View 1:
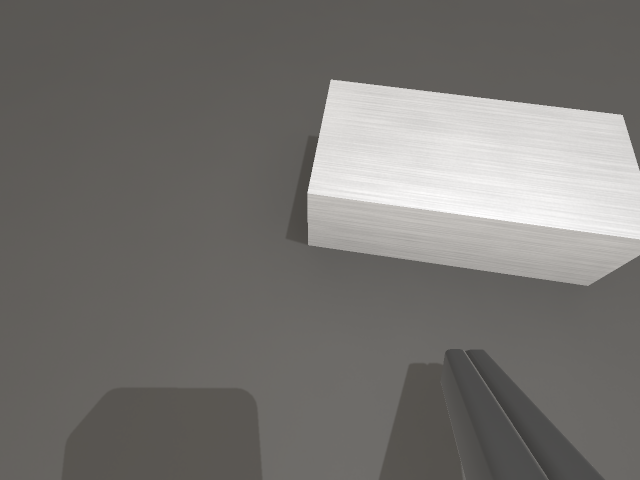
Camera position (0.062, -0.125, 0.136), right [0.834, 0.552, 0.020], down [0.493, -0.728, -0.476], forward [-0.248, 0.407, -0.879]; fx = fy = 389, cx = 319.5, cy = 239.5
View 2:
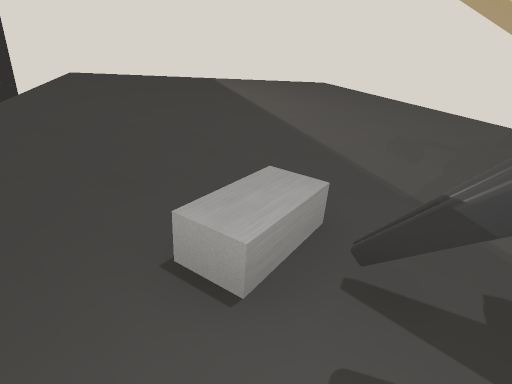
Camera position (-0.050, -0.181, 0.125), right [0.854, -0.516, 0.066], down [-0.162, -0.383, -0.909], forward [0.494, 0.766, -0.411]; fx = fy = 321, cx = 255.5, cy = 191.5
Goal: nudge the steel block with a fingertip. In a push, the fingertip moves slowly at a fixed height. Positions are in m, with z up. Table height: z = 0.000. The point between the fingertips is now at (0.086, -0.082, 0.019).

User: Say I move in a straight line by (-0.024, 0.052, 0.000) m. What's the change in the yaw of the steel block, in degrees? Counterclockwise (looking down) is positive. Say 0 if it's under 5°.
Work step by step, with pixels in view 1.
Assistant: The push goes from (461, 364) to (458, 203).
In view 1, it goes mostly up.
The center of mass is at (459, 182).
The push's line passes through the center of mass.
Pushing up, through the center of mass, slides it with almost no turn.
Answer: 0

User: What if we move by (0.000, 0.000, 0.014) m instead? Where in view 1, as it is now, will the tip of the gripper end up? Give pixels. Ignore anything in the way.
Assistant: (480, 353)

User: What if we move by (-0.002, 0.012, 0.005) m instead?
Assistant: (476, 323)

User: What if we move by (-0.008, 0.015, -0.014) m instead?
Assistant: (443, 322)

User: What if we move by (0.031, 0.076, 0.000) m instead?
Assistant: (629, 230)

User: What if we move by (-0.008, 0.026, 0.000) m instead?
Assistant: (471, 282)

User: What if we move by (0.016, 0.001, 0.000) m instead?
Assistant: (513, 392)
